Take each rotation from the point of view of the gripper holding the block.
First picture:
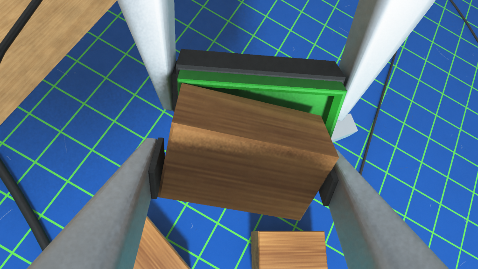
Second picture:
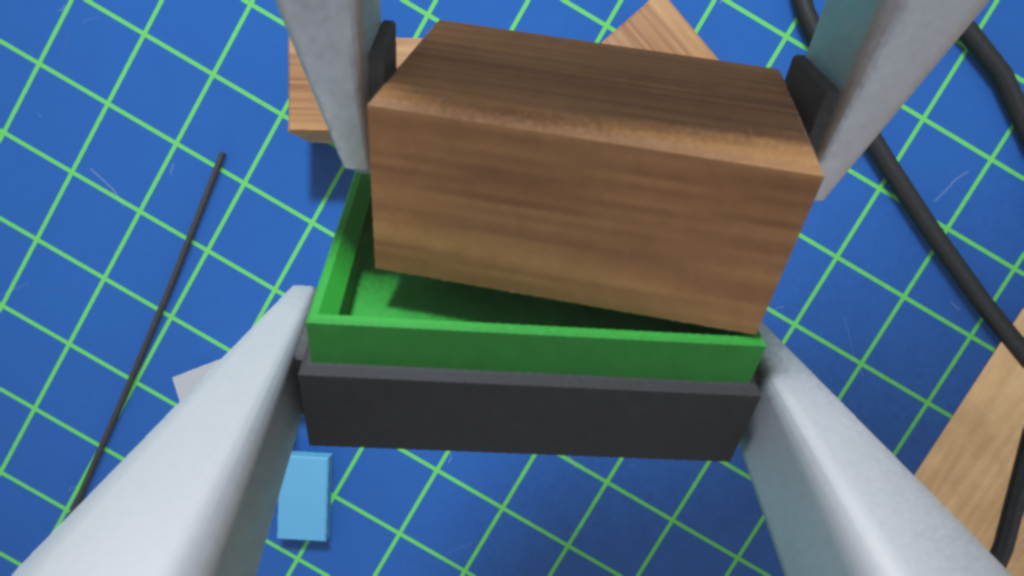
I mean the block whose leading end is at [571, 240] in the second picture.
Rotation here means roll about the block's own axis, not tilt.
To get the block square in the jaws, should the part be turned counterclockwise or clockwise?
counterclockwise
